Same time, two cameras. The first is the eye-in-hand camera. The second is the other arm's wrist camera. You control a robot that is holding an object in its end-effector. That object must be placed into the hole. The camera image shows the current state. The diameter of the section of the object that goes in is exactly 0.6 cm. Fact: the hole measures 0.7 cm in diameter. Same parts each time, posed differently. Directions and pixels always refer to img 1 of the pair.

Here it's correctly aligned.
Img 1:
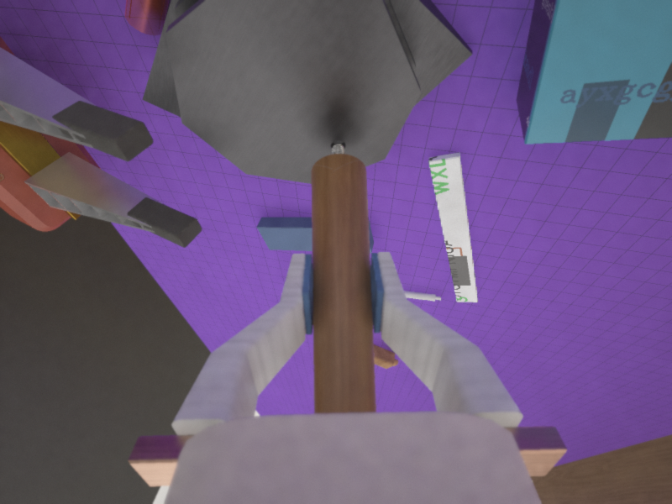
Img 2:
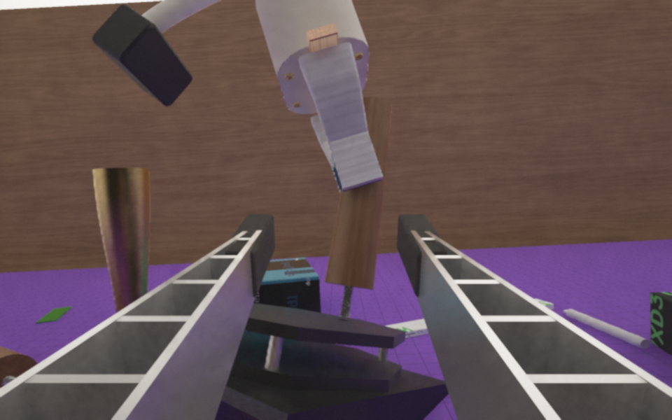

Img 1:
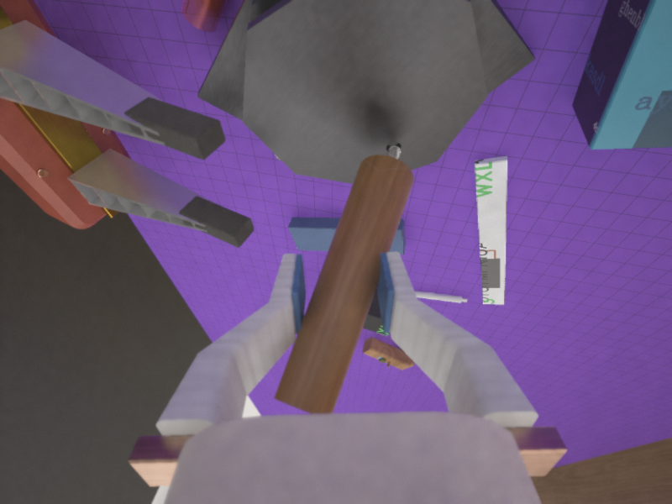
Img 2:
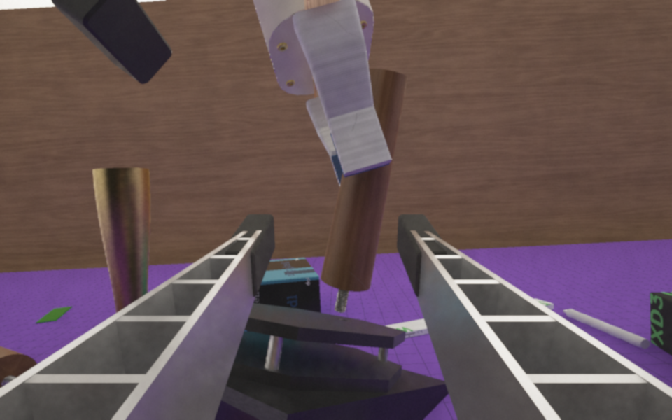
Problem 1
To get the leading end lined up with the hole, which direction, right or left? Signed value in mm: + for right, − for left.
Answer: -1
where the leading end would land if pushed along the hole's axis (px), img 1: (394, 143)
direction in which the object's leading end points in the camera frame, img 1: [0.33, -0.85, 0.40]

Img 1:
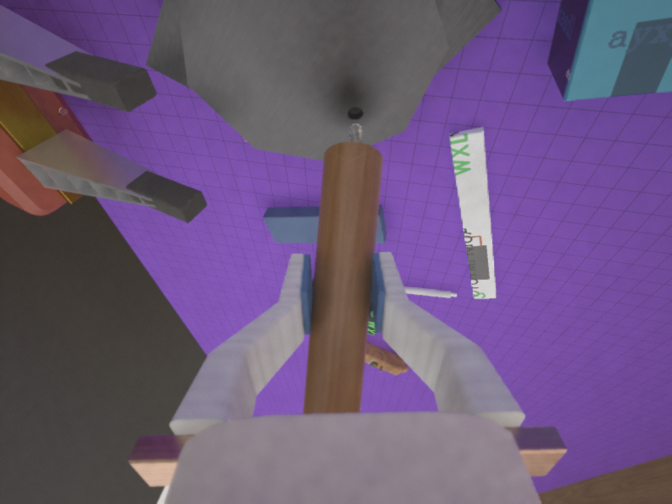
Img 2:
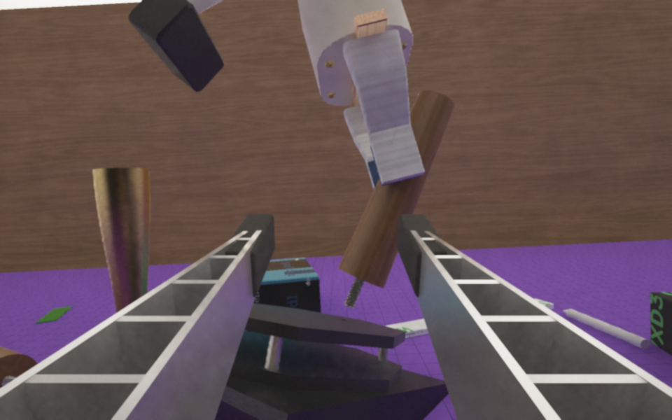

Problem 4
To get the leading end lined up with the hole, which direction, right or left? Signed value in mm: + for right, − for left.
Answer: 0

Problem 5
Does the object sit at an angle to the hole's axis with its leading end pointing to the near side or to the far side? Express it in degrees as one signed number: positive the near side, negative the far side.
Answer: +14.6
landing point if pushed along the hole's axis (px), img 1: (355, 116)
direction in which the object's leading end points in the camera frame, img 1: [0.09, -0.96, 0.26]

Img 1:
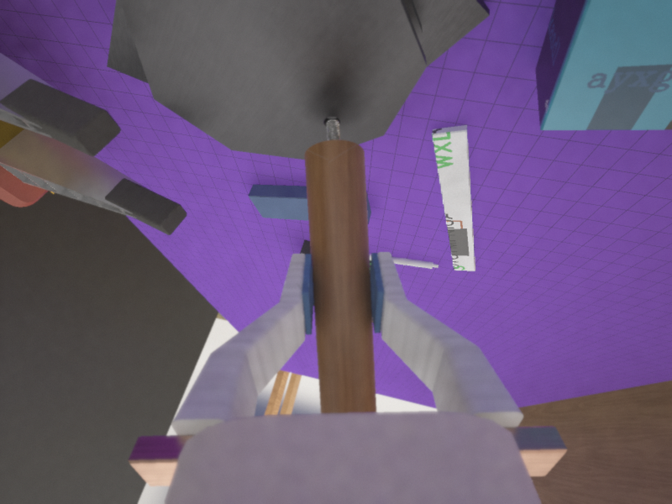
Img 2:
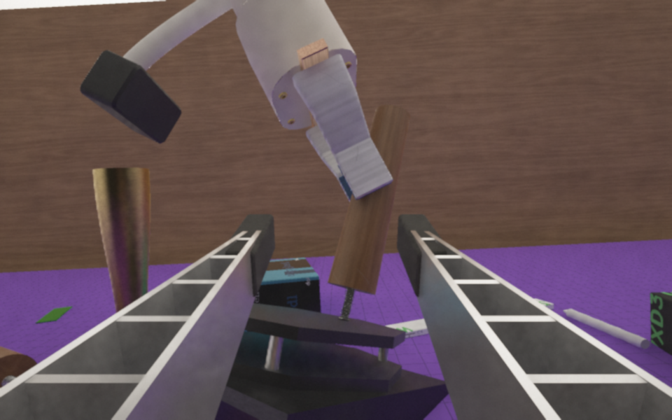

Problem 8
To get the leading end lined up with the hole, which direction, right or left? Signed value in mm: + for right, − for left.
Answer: 0

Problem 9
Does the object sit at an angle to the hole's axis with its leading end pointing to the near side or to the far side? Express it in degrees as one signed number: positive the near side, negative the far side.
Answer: +5.4
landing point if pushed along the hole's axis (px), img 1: (332, 122)
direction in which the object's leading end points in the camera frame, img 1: [-0.05, -0.97, 0.22]

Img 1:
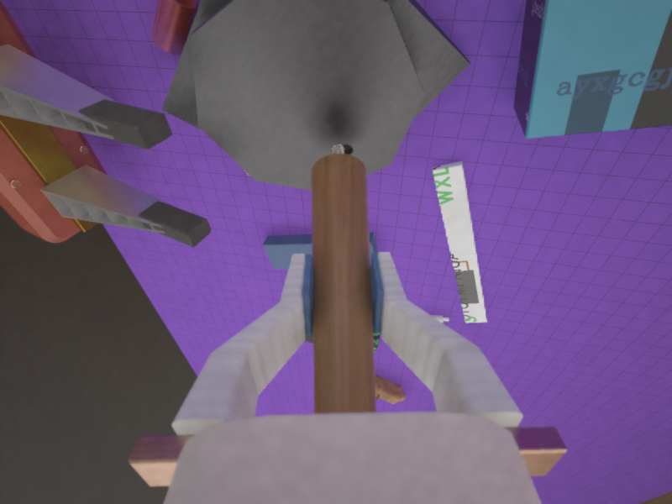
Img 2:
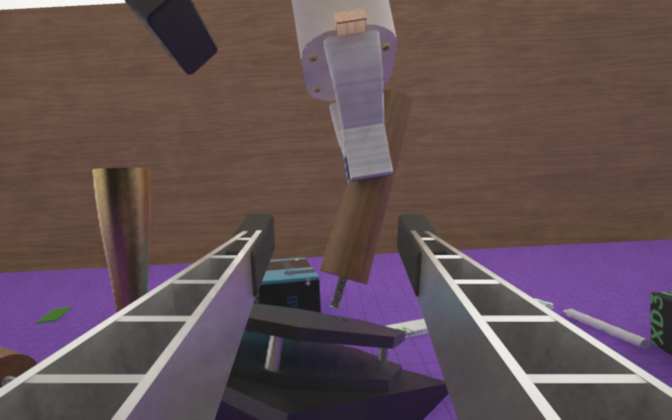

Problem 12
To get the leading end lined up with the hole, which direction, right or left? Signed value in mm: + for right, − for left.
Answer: +4

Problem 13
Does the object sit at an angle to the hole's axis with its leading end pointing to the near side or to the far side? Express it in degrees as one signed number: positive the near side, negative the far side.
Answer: +8.1
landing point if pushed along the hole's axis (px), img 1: (338, 141)
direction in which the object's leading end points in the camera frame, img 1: [-0.02, -0.88, 0.47]
